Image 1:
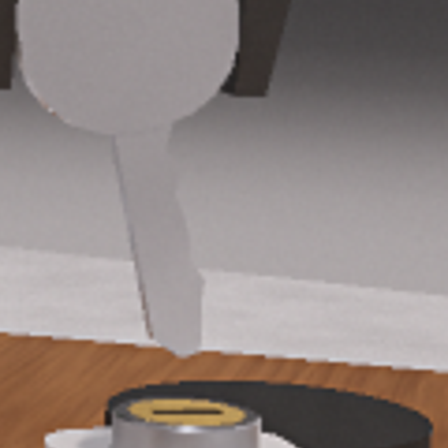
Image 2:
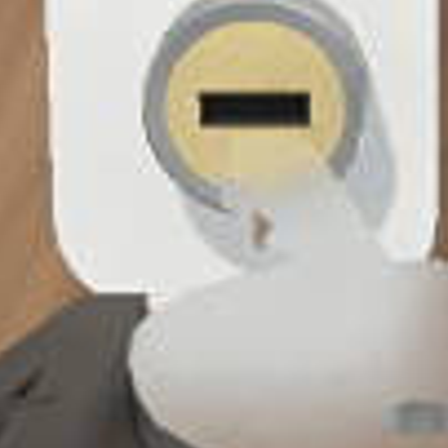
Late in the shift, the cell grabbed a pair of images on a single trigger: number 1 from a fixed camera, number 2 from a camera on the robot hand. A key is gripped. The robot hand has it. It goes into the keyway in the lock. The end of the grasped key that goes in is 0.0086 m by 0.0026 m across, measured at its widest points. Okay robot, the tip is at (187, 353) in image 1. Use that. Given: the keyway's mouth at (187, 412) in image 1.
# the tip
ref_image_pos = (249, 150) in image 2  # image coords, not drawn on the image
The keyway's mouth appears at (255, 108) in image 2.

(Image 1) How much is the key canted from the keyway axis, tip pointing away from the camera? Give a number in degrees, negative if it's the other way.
2.8
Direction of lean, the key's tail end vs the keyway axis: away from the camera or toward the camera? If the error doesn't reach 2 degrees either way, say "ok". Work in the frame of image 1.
Toward
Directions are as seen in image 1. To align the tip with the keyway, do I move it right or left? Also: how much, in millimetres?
Right, 0.4 mm
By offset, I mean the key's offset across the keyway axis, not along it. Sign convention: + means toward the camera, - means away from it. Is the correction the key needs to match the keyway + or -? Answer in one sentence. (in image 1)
The correction is +.
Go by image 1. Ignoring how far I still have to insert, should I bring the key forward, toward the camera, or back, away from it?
I should bring it forward.
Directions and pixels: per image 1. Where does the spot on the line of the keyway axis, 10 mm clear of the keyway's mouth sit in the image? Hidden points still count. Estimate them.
(192, 334)
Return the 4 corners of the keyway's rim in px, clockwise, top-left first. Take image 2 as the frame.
(198, 90), (311, 90), (311, 127), (199, 127)
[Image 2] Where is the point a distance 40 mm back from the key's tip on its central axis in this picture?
(370, 364)
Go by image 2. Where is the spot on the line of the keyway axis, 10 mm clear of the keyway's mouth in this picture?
(246, 143)
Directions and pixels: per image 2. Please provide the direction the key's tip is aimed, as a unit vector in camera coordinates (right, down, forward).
[-0.24, -0.22, 0.94]
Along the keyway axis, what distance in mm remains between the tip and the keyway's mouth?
7.3 mm
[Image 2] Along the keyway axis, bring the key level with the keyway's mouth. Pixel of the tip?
(255, 124)
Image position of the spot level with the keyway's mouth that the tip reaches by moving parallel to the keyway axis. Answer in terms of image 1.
(183, 410)
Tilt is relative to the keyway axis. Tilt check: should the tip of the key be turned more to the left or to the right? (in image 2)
right
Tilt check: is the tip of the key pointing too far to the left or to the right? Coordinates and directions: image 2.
left
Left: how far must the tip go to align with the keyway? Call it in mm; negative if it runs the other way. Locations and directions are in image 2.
0.3
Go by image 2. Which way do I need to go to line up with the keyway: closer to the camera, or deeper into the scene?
Closer to the camera.
